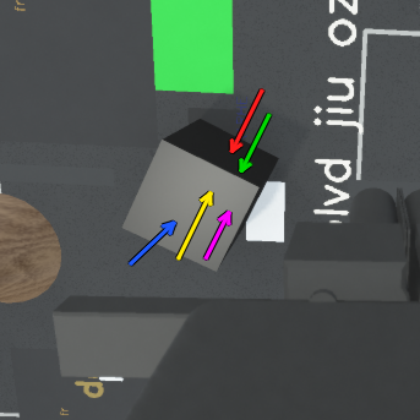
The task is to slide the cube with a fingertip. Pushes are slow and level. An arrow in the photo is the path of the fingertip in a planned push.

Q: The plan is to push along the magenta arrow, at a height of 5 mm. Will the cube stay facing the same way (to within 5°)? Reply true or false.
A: false
